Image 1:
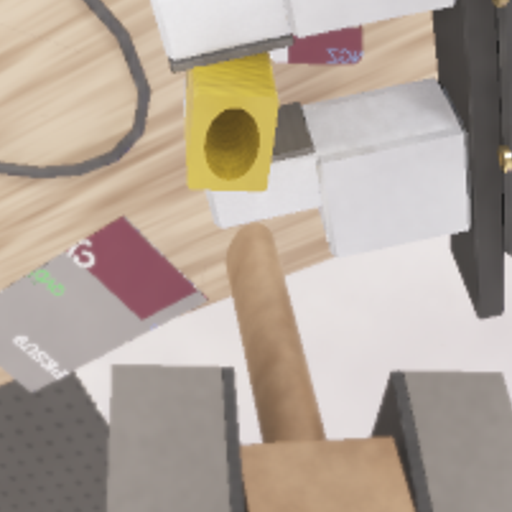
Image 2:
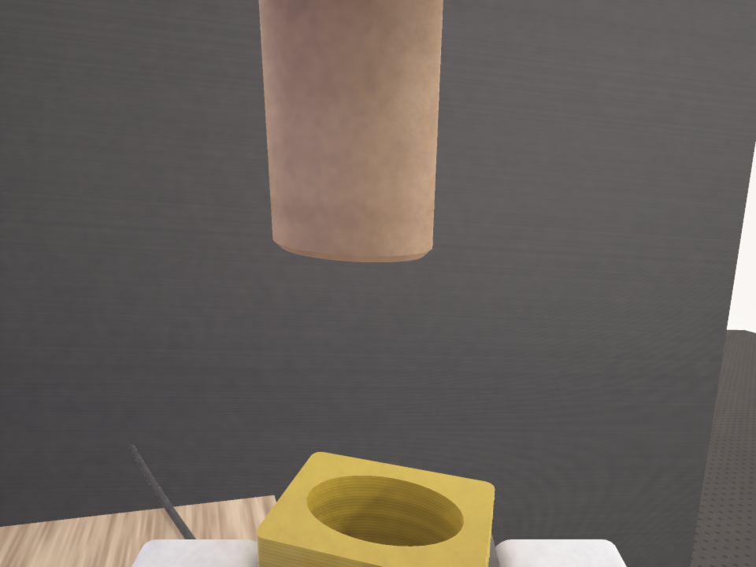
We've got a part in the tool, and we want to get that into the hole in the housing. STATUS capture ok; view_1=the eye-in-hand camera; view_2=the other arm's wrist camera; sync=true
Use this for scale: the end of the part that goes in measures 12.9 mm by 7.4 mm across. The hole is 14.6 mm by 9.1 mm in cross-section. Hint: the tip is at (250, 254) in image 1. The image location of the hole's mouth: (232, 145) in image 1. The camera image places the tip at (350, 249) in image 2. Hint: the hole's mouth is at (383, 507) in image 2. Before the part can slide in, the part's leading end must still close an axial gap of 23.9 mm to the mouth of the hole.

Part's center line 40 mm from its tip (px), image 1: (300, 471)
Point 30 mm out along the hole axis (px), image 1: (245, 268)
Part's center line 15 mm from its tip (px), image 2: (348, 41)
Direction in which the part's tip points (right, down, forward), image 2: [-0.01, 0.94, 0.33]
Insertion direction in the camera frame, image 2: [-0.02, 0.97, 0.25]
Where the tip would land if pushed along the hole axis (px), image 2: (349, 511)
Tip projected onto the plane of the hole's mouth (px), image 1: (239, 158)
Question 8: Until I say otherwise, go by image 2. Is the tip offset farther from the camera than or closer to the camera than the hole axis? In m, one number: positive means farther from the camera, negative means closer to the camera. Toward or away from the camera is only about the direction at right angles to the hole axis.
-0.0006
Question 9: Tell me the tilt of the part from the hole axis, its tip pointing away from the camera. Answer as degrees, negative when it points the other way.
+5
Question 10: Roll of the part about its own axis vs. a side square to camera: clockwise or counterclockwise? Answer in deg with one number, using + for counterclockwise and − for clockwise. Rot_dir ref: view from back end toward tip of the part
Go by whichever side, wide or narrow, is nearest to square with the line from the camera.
-19
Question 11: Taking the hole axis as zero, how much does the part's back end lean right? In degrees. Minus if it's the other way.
-1
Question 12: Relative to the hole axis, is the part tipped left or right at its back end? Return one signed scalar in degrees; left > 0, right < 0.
+1
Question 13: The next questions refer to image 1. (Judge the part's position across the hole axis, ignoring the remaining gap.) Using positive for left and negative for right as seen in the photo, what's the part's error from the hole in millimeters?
-0.9 mm
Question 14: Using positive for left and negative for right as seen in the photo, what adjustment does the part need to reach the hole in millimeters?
+0.9 mm
